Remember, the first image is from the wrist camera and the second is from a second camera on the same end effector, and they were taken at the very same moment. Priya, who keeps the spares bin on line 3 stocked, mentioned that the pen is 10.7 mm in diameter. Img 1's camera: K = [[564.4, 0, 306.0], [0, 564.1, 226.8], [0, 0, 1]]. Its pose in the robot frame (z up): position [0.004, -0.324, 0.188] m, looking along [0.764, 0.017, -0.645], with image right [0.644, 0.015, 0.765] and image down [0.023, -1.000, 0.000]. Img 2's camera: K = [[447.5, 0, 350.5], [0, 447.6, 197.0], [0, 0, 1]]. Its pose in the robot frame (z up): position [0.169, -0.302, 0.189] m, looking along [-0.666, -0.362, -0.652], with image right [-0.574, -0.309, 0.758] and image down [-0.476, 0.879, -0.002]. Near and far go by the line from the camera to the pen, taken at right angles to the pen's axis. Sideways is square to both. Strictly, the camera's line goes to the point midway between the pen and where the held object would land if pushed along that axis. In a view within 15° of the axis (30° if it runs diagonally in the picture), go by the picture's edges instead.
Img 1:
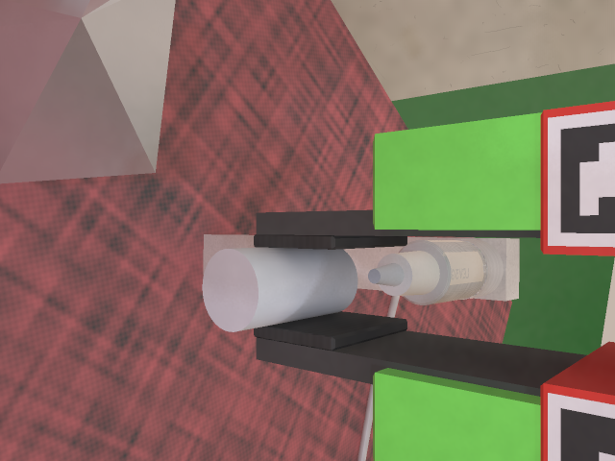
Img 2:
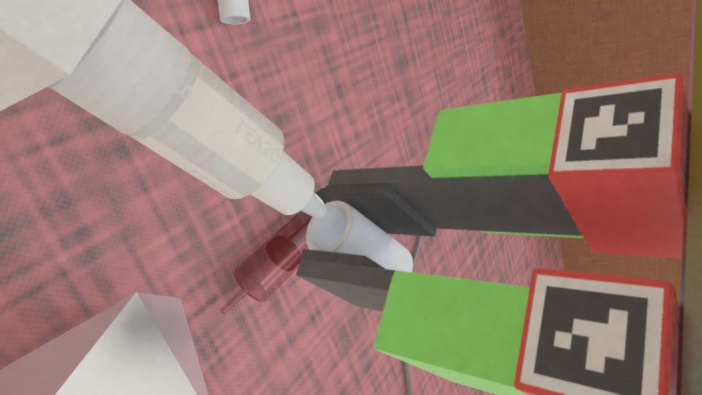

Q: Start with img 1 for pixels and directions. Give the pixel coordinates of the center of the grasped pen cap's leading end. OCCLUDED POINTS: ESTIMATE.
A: (330, 278)

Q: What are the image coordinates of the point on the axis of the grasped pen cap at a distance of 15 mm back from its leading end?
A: (282, 284)

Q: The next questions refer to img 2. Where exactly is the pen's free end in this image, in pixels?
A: (320, 211)

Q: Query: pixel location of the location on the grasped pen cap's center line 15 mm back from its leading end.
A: (363, 250)

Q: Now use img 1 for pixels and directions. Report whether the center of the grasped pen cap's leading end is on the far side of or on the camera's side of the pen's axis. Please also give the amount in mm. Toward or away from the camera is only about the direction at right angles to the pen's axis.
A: 5.1 mm to the far side

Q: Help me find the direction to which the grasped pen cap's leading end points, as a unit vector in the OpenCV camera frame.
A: [0.65, 0.00, 0.76]

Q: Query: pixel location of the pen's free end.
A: (374, 276)

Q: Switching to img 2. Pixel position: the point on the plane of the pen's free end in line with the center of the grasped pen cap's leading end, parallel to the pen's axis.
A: (304, 209)

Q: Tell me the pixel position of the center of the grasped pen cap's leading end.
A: (328, 226)

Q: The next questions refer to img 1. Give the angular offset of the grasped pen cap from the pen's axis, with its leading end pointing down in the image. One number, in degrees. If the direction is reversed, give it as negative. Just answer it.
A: -1

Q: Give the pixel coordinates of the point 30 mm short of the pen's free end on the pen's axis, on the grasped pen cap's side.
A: (279, 283)

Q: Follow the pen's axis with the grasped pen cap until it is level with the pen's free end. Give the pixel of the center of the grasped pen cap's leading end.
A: (354, 276)

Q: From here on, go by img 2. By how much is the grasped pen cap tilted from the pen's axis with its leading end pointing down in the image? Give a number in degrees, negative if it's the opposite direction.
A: +1
